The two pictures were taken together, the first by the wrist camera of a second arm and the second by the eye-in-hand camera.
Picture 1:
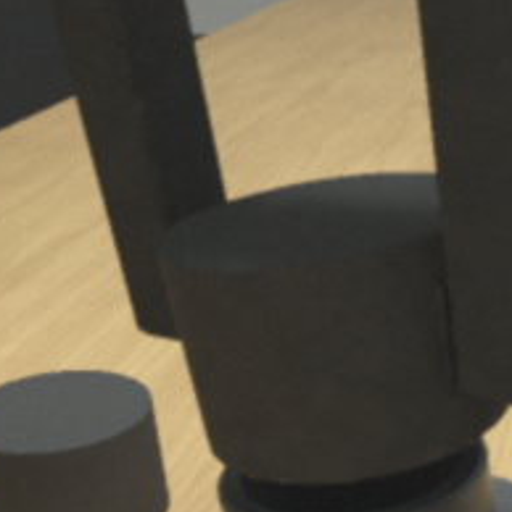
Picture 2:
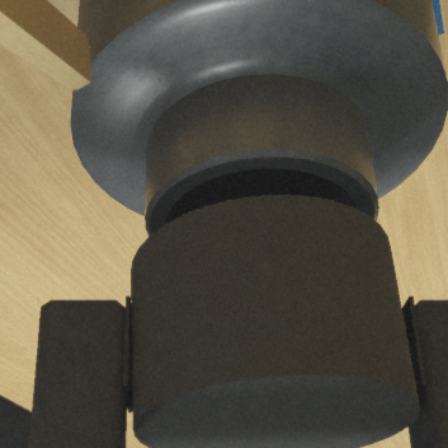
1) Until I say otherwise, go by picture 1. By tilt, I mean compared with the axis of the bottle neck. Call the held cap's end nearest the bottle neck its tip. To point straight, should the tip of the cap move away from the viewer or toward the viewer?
away
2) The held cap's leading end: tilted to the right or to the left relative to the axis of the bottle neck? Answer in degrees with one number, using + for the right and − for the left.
1
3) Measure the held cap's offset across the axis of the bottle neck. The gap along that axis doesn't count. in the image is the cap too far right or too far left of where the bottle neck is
too far right
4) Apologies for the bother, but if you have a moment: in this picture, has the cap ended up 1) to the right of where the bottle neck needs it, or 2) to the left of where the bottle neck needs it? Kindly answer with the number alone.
1
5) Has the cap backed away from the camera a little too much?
Yes
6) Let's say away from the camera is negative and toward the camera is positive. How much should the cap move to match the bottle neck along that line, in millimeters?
+2.2 mm
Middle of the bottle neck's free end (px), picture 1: (352, 460)
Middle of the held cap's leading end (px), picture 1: (360, 412)
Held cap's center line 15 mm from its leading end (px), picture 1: (341, 314)
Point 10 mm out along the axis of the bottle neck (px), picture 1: (341, 398)
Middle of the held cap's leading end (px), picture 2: (258, 268)
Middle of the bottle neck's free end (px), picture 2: (260, 227)
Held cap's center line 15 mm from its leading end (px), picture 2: (266, 347)
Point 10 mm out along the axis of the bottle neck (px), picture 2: (263, 277)
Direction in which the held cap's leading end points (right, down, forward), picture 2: [-0.04, -0.91, 0.42]
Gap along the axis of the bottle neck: 6.4 mm
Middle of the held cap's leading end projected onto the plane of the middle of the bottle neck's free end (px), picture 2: (257, 236)
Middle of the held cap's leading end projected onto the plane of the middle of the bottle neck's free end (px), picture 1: (366, 451)
